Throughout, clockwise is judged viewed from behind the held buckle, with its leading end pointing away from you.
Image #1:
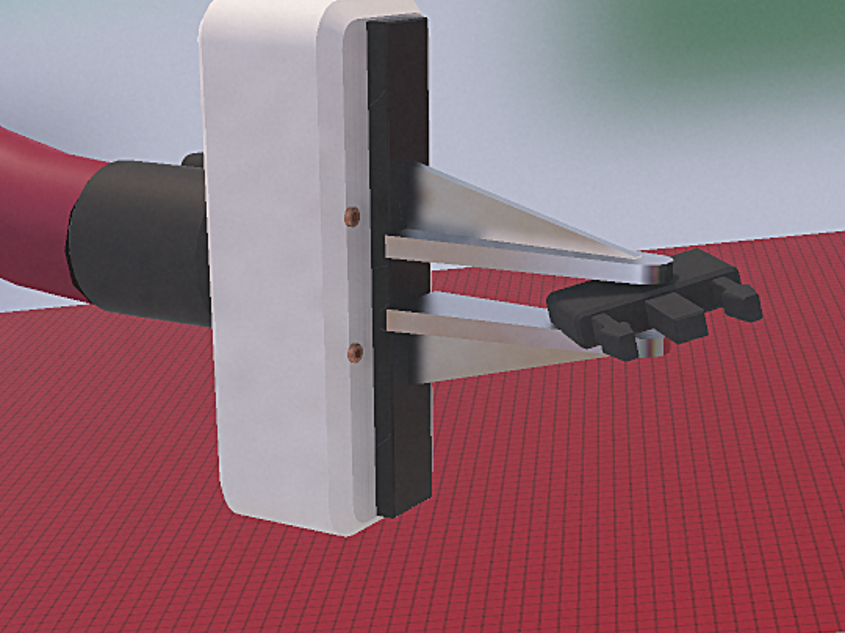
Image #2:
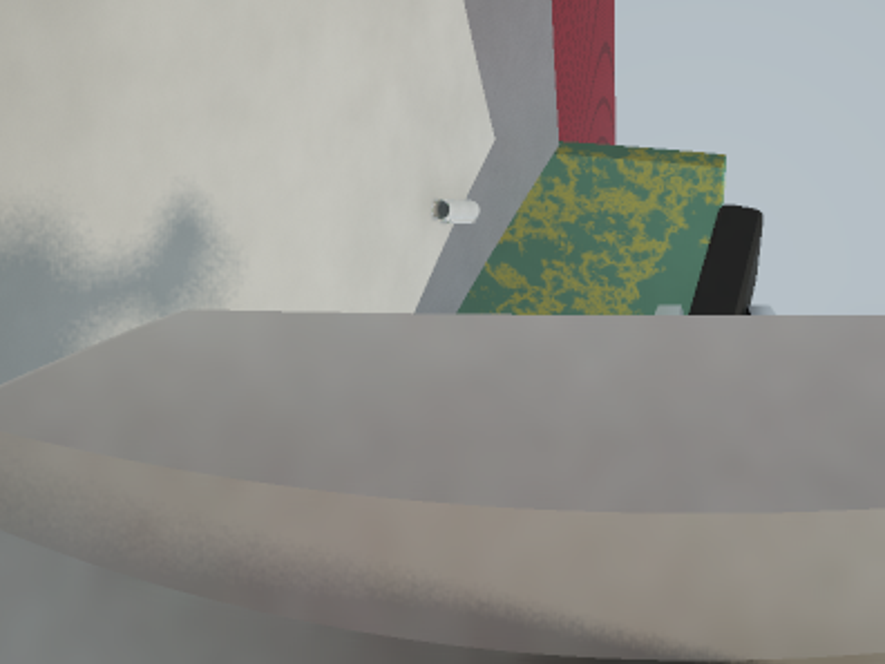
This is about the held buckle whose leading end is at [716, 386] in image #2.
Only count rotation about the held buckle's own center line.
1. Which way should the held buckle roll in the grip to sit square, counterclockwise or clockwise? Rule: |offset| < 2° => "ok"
Counterclockwise

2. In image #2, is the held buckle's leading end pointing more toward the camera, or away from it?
Away
